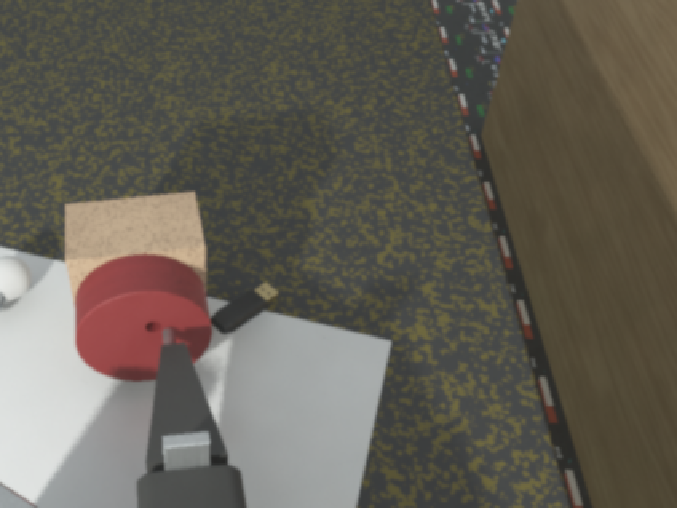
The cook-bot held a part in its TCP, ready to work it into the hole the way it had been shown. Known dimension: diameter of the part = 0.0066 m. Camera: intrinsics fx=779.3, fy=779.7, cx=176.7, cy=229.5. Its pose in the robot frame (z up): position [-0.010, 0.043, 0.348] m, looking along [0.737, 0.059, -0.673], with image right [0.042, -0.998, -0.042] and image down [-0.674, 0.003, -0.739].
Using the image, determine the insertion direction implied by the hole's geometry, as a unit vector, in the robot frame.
[0.99, 0.14, 0.00]

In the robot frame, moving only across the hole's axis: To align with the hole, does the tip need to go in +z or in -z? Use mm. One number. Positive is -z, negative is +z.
-3.7

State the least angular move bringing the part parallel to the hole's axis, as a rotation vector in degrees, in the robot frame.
[0, 0, 0]

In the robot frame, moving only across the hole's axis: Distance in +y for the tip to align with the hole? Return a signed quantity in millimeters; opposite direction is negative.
7.7

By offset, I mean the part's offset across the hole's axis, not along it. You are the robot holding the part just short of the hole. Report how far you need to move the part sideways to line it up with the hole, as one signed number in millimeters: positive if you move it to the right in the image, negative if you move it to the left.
-7.7 mm

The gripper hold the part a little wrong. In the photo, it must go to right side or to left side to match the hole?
Left side

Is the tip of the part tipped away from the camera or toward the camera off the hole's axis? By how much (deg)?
Unclear from this view: somewhere between 6° toward and 35° away. A closer look or another angle would help.

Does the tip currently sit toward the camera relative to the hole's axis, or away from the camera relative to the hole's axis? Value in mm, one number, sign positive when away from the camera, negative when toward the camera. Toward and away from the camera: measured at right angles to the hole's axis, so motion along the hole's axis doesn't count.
3.8

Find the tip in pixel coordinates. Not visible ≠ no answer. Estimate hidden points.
(168, 332)

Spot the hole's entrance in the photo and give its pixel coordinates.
(153, 326)

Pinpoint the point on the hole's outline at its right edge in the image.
(161, 326)

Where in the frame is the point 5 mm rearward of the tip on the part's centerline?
(169, 339)

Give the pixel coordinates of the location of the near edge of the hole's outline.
(152, 321)

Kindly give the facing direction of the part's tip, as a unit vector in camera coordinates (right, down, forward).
[-0.10, -0.67, 0.74]

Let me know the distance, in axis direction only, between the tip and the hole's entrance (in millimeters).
1.8 mm

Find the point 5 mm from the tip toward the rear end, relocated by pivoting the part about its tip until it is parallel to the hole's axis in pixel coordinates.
(169, 339)

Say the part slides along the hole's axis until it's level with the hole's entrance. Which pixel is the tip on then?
(168, 329)
